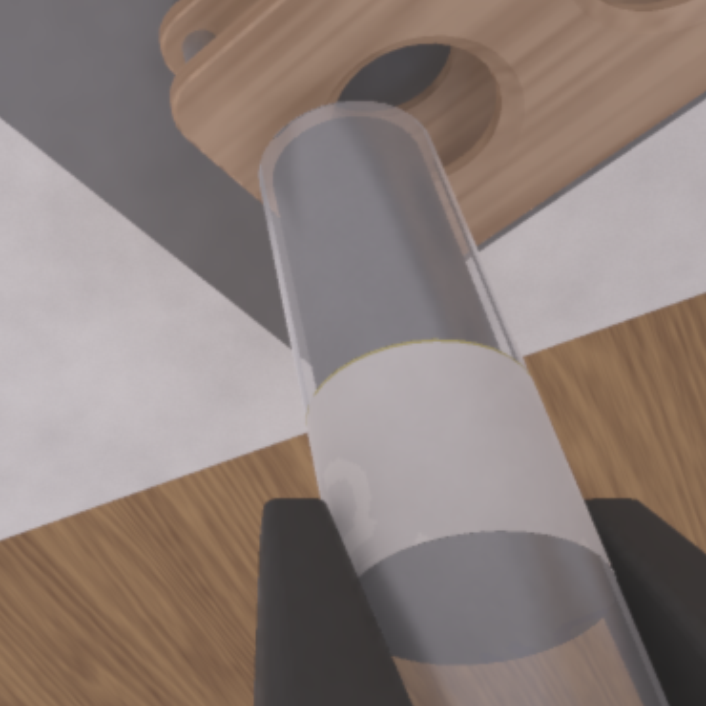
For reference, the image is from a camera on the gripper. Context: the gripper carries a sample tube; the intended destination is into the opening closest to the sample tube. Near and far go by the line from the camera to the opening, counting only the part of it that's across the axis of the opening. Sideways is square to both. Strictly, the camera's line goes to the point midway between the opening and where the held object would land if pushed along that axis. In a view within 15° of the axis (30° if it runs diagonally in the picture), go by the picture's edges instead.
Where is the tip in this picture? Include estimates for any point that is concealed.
(343, 163)
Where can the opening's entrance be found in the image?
(420, 125)
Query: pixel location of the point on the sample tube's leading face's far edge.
(370, 212)
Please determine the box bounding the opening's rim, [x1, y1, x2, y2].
[334, 51, 507, 194]
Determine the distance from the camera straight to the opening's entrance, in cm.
13.4 cm
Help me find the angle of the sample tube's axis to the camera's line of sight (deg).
42
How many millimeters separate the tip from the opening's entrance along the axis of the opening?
9 mm
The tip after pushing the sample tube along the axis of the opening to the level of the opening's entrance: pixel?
(325, 120)
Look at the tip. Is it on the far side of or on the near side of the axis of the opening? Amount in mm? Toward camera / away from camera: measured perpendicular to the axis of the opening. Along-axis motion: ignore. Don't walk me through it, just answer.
6 mm to the near side
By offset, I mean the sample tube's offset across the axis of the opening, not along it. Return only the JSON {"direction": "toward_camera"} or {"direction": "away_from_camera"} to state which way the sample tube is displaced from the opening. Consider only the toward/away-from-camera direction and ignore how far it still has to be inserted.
{"direction": "toward_camera"}
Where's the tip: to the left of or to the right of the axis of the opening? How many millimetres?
10 mm left
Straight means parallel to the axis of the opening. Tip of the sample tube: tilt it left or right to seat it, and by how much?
Left by 4°
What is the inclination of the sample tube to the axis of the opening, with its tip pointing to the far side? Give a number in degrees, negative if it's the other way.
-5
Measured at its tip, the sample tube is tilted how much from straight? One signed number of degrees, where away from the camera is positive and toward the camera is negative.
-5°
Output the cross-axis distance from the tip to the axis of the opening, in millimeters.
12
